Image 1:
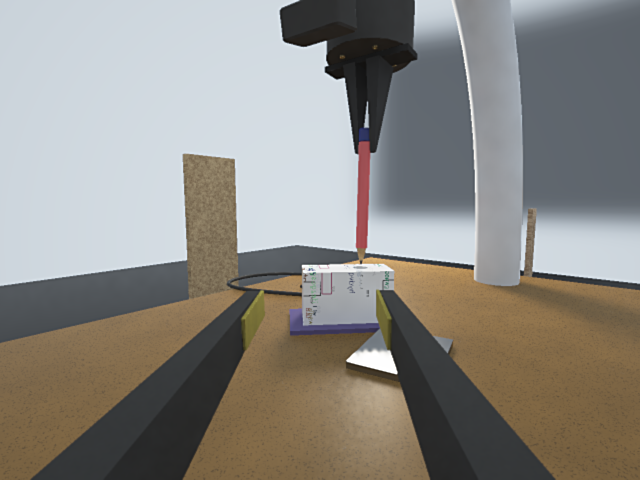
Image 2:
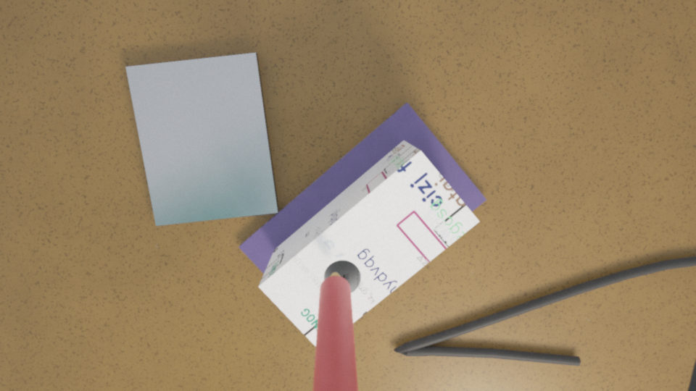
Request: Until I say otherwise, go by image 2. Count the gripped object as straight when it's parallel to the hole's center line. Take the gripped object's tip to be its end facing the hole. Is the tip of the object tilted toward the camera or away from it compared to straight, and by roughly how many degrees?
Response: Toward the camera, 3°

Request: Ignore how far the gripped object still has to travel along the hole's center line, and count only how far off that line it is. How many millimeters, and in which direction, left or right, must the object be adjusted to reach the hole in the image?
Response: 2.9 mm, right

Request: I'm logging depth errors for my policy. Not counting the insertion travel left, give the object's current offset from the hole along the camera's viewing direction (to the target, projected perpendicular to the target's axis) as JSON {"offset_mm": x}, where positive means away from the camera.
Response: {"offset_mm": -4.0}

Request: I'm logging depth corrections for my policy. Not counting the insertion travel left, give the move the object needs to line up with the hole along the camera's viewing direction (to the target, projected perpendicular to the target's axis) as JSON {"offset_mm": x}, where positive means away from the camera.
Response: {"offset_mm": 4.0}
